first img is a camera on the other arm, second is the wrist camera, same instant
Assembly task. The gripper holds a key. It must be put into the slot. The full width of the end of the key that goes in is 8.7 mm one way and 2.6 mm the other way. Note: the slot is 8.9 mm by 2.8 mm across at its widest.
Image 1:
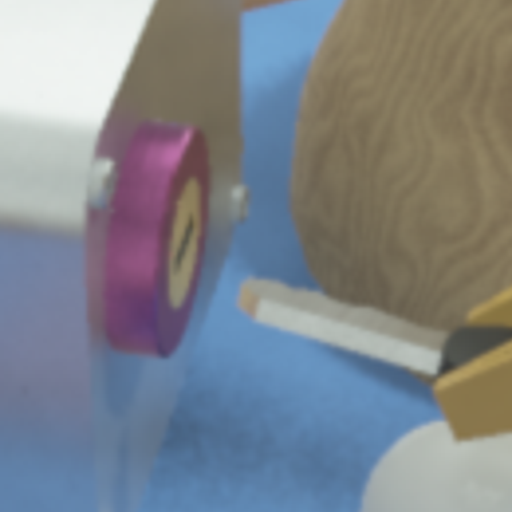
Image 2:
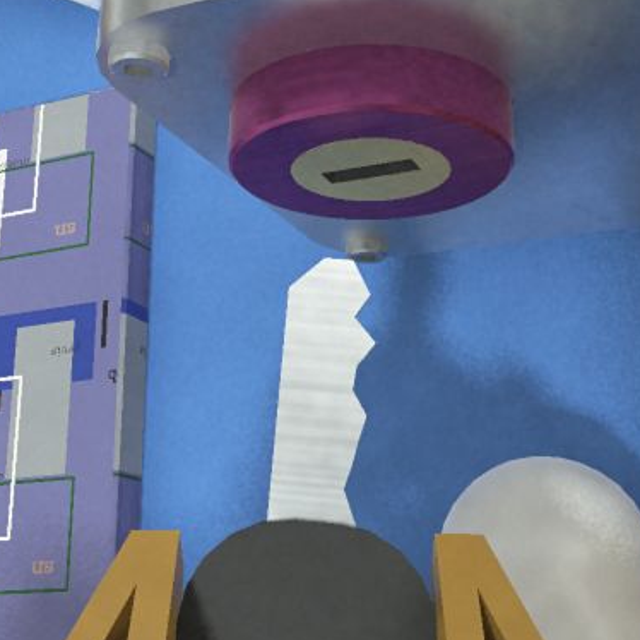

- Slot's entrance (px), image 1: [184, 243]
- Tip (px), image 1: [242, 291]
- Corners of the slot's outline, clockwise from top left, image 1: [193, 208], [193, 228], [175, 278], [174, 258]
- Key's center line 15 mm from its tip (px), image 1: [370, 330]
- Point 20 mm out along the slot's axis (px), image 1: [360, 267]
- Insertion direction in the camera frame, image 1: [-0.98, -0.14, 0.14]
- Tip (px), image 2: [338, 261]
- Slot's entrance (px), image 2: [370, 171]
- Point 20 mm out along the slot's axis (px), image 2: [372, 385]
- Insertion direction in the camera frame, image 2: [0.01, -0.94, 0.34]
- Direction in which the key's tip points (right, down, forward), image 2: [0.09, -0.97, 0.21]
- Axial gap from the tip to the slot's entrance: 7.5 mm
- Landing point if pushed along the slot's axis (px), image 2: [338, 186]
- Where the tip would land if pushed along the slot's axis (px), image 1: [176, 282]
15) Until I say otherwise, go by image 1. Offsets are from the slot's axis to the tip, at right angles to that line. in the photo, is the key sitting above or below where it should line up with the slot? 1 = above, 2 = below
2
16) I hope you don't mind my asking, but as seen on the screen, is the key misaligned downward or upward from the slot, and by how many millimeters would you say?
Downward, 4.4 mm
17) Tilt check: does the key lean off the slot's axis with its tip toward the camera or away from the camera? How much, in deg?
Away, 2°
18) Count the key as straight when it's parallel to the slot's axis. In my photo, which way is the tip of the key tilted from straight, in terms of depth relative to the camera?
Away from the camera
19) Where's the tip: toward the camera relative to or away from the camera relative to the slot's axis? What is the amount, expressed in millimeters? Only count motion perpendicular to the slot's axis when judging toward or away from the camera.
Toward, 1.6 mm
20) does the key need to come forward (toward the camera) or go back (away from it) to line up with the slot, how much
back, 1.6 mm
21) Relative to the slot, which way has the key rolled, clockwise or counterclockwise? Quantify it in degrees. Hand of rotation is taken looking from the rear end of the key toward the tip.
Clockwise, 24°
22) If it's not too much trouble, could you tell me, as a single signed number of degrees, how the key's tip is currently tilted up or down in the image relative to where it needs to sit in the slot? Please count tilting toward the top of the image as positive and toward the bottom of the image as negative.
+9°
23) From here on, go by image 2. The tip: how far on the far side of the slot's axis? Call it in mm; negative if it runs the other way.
3.7
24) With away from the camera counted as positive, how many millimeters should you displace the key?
-3.7 mm
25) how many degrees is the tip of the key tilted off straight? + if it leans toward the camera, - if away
+7°
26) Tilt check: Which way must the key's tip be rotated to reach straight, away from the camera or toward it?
The tip must be rotated 7° away from the camera.
